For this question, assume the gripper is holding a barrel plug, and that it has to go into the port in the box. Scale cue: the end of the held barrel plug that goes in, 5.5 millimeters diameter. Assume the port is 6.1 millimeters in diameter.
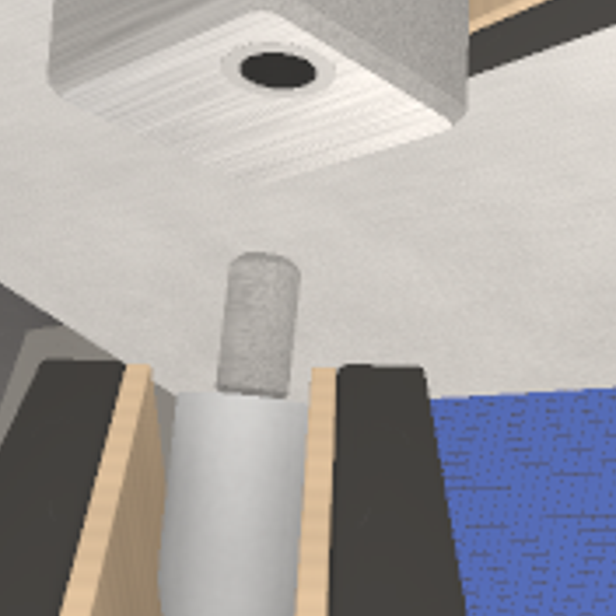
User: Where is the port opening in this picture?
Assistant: (278, 71)
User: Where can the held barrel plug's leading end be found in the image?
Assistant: (266, 258)
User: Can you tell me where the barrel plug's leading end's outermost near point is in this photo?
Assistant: (266, 252)
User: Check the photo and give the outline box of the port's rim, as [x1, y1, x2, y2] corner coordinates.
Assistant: [239, 51, 317, 88]
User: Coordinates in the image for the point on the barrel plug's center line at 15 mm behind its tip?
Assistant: (245, 455)
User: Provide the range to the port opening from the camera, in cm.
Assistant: 9.8 cm
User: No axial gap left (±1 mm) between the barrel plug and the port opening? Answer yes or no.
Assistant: no
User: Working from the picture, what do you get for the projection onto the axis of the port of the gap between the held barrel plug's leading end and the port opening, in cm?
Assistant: 1.5
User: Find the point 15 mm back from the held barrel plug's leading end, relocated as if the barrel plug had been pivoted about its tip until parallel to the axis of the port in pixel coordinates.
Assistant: (256, 453)
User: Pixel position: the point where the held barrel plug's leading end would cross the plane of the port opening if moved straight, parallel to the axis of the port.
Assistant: (276, 69)
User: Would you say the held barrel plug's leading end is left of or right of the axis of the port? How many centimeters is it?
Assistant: 0.0 cm
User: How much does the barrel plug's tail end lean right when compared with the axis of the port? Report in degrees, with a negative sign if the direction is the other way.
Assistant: -3
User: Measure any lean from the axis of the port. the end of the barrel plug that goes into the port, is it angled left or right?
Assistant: right
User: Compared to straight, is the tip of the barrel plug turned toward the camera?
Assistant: Yes
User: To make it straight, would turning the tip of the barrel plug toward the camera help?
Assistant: No
